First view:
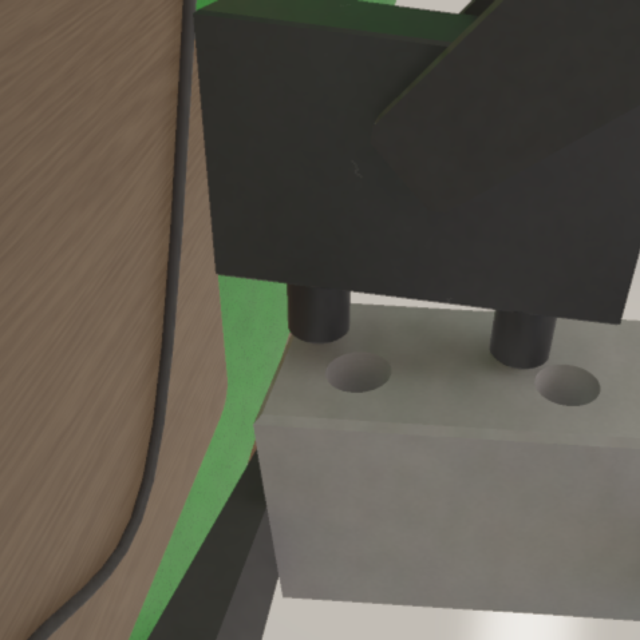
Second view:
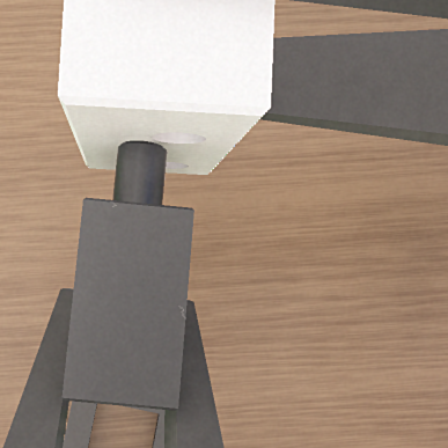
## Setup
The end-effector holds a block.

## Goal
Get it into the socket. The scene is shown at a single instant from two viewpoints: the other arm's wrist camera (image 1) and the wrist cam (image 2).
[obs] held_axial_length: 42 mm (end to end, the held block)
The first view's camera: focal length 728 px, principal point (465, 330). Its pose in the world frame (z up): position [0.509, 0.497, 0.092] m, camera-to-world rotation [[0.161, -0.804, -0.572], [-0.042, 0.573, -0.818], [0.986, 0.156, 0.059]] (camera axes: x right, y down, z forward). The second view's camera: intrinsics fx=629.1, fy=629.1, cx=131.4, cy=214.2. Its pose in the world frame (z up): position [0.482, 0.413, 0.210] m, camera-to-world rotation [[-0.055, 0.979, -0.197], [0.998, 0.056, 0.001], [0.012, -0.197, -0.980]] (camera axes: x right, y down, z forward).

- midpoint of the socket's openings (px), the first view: (462, 378)
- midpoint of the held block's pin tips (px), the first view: (419, 341)
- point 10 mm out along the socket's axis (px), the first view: (465, 316)
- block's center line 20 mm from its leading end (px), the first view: (431, 210)
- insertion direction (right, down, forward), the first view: [-0.04, 0.82, 0.57]
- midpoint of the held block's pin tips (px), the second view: (139, 164)
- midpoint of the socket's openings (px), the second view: (172, 153)
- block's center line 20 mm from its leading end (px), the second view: (129, 266)
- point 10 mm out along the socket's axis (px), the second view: (169, 207)
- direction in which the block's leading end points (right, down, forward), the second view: [0.09, -0.98, 0.14]
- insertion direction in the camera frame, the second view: [0.06, -1.00, 0.08]
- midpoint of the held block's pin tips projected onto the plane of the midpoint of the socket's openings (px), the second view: (139, 157)
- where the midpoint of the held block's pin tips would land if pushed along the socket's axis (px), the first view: (419, 349)
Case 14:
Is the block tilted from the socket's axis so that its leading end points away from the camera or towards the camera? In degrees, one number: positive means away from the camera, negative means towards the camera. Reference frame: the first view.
-2
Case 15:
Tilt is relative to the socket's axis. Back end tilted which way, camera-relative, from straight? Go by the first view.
Away from the camera.
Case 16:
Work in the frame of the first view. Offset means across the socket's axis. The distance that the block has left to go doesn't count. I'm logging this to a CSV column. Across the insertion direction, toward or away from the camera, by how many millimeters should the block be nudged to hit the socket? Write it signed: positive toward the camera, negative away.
6
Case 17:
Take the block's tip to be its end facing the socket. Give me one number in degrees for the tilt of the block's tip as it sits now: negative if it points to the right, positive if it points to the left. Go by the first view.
+4°
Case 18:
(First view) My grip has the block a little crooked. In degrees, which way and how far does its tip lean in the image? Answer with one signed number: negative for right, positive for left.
4°
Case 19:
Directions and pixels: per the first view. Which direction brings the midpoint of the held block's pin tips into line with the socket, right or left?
right
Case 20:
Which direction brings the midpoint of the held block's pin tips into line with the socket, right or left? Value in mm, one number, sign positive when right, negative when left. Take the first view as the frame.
6
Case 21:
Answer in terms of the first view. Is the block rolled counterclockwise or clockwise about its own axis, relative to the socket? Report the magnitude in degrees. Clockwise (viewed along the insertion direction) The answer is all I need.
1° clockwise
